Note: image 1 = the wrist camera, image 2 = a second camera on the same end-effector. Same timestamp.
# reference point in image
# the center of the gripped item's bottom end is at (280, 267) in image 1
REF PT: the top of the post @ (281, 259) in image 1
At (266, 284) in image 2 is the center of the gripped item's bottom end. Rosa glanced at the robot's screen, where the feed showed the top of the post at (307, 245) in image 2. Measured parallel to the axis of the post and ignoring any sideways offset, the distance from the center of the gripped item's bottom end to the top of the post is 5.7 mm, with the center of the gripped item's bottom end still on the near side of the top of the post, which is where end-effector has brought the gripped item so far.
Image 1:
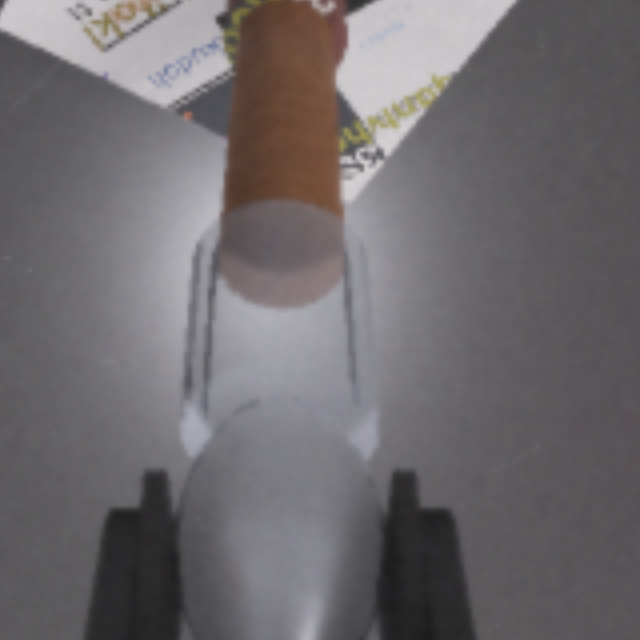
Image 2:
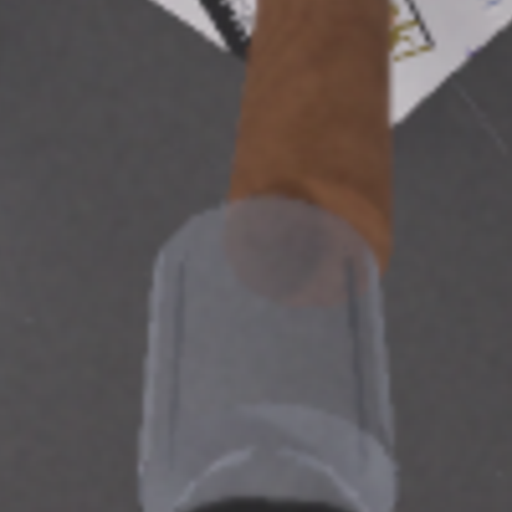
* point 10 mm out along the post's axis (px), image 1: (280, 315)
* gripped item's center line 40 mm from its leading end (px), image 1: (280, 576)
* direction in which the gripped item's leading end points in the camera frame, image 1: [0.00, -0.78, 0.62]
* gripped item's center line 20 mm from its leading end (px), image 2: (267, 458)
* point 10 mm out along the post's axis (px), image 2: (301, 322)
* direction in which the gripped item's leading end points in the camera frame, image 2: [0.00, -0.78, 0.62]
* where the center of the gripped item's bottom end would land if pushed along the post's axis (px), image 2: (270, 241)
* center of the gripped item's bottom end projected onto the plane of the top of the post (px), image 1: (280, 237)

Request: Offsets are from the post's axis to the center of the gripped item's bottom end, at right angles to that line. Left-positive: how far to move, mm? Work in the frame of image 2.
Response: -3 mm

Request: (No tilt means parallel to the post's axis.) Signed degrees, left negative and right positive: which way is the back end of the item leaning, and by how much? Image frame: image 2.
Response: +4°

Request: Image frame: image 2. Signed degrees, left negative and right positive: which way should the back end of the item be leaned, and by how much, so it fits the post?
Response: -4°

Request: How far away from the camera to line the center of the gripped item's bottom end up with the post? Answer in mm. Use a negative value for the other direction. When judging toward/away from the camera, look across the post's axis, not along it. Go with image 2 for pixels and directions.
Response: 0
